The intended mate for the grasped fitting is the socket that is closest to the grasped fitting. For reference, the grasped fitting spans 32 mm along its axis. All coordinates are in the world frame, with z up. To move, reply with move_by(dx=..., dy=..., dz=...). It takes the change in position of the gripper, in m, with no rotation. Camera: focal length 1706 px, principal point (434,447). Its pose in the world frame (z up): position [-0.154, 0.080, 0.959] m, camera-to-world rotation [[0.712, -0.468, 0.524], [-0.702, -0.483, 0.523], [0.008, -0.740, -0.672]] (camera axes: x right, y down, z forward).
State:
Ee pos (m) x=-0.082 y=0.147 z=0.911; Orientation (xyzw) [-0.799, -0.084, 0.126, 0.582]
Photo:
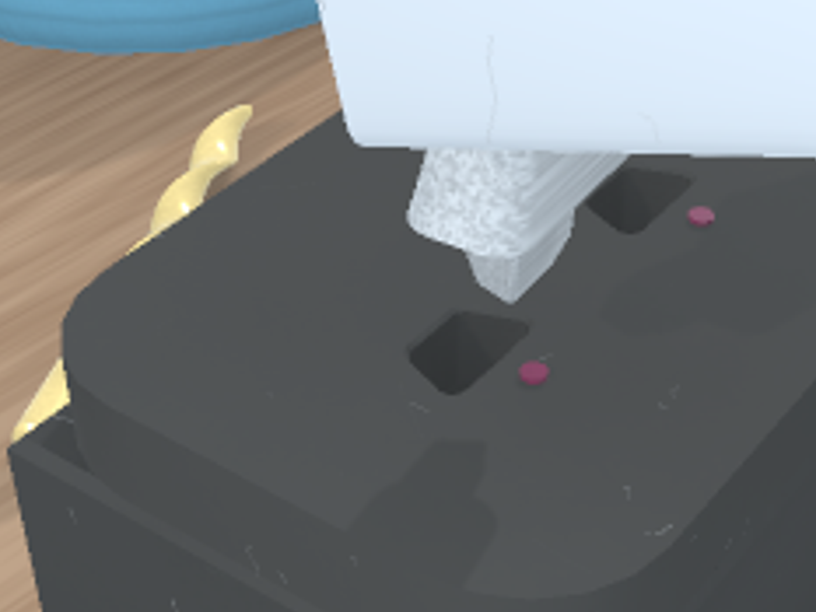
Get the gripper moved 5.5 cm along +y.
move_by(dx=0.000, dy=0.055, dz=0.000)
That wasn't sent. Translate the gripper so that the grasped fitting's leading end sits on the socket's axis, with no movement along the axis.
move_by(dx=-0.001, dy=0.003, dz=0.000)
